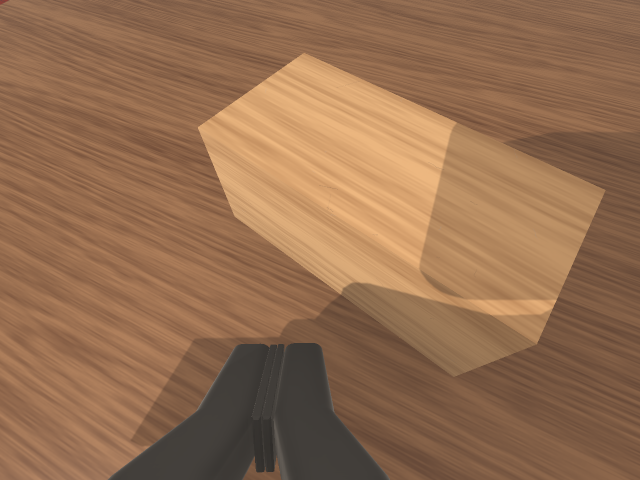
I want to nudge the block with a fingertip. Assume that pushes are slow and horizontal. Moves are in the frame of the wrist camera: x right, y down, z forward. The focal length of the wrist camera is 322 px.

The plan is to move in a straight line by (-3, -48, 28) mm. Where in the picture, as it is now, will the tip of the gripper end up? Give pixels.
(279, 181)

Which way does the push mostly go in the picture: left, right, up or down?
up

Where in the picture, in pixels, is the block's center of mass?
(374, 206)

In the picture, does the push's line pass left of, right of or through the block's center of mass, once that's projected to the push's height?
Left of it

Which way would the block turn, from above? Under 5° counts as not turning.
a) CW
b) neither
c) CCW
a
